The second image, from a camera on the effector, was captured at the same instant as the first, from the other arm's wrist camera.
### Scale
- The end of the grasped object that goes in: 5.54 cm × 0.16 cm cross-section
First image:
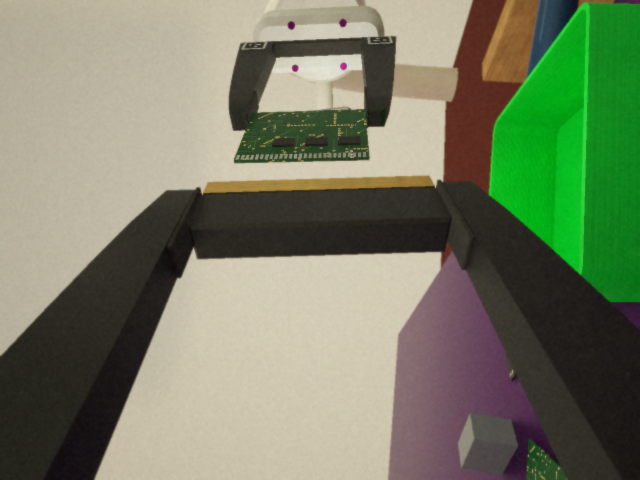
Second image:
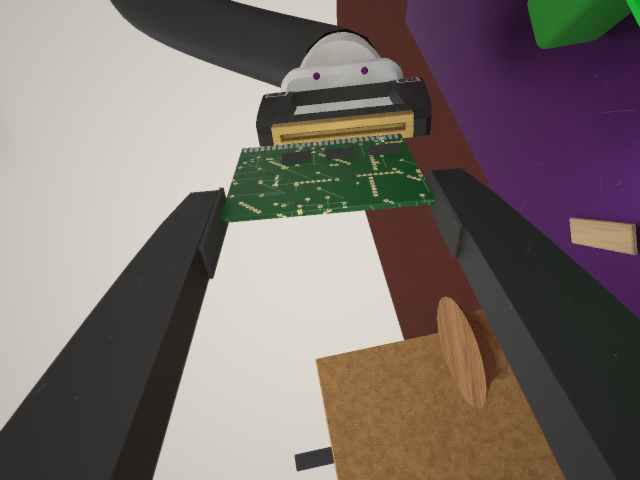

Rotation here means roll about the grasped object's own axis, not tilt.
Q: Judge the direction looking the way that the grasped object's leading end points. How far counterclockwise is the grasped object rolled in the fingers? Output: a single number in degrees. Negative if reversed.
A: 0
